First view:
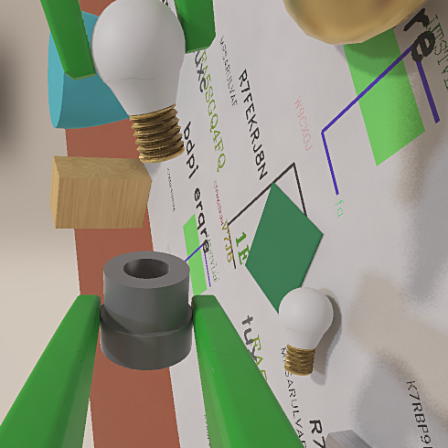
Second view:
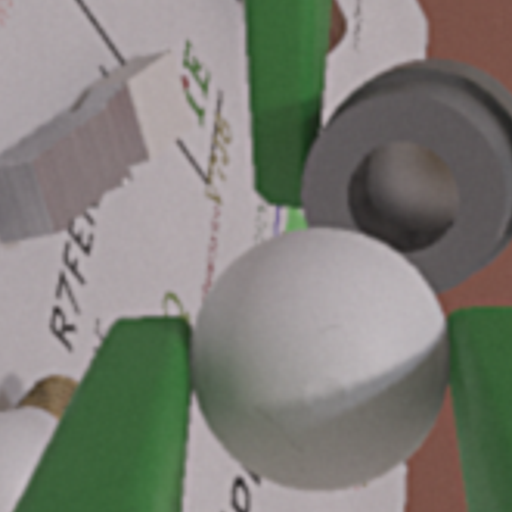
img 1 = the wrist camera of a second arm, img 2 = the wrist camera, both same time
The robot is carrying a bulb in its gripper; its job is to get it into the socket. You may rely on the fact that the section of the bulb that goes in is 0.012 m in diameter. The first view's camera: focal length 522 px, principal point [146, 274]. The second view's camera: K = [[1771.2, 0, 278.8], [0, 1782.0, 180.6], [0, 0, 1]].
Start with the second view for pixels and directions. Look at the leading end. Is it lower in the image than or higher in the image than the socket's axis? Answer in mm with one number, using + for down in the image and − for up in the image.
4

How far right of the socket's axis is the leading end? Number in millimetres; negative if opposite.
-4

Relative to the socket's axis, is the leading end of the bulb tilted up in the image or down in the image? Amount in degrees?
down, 1 degree

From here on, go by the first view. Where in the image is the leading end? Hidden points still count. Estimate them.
[162, 155]

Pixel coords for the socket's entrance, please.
[146, 268]

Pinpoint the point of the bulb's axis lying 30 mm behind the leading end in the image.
[133, 26]

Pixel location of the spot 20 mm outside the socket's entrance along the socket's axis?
[147, 196]

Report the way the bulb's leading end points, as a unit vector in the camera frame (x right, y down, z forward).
[0.24, 0.86, 0.45]

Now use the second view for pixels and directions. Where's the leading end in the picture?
[310, 291]

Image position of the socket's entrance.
[402, 197]

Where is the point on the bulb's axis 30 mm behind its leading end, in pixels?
[321, 373]

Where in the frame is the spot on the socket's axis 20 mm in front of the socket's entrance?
[370, 233]

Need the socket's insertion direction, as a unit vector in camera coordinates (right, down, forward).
[0.23, -0.17, 0.96]

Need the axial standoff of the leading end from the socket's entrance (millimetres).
29 mm

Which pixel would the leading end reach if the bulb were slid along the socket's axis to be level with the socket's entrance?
[366, 231]

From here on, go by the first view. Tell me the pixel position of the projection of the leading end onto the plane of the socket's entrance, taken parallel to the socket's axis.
[160, 261]
